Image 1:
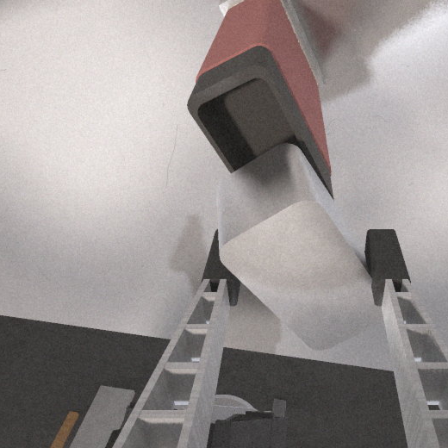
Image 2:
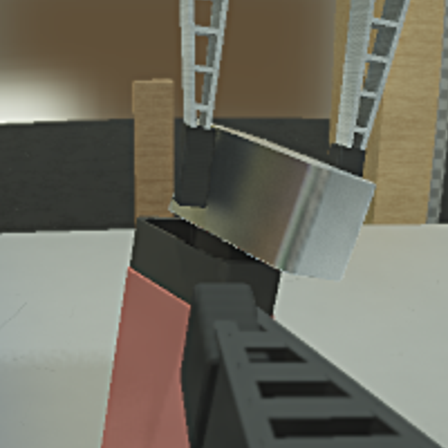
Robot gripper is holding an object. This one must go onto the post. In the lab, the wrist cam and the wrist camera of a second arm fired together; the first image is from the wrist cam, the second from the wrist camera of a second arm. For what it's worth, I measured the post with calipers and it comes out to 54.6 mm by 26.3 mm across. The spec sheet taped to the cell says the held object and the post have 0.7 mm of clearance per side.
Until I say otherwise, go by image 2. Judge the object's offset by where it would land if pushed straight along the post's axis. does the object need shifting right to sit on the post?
no
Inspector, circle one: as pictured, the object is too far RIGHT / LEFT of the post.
Right
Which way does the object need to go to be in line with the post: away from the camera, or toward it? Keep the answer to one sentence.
It needs to go away from the camera.
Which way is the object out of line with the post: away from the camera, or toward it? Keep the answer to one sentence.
It is out of line toward the camera.
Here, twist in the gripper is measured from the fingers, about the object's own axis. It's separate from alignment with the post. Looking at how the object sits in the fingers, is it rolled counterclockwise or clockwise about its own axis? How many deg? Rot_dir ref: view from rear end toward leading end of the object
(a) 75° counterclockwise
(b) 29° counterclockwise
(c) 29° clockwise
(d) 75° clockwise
b
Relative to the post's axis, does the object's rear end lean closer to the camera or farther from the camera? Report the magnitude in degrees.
3° farther
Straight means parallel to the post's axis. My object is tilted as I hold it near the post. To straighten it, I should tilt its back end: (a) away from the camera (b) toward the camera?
b
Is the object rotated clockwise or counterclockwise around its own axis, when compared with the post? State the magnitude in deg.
4° counterclockwise
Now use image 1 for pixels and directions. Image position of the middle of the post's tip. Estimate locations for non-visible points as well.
(267, 158)
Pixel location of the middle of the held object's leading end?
(296, 223)
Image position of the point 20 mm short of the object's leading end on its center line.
(308, 263)
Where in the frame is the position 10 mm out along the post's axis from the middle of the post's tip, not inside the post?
(265, 175)
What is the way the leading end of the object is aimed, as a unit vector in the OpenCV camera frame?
[-0.18, -0.62, 0.77]
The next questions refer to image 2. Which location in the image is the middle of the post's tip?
(207, 238)
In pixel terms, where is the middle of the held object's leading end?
(251, 243)
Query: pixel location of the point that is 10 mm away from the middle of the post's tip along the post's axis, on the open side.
(212, 209)
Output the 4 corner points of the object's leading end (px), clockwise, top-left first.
(161, 206), (226, 218), (348, 282), (284, 274)
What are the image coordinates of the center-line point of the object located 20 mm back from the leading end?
(272, 182)
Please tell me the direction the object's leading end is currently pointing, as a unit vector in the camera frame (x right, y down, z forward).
[-0.30, 0.92, 0.26]
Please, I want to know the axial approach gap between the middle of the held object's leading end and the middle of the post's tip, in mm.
5.4
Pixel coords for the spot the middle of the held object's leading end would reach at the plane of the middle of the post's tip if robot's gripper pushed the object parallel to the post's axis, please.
(248, 259)
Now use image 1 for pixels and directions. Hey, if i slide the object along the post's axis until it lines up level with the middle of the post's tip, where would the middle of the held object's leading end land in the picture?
(296, 214)
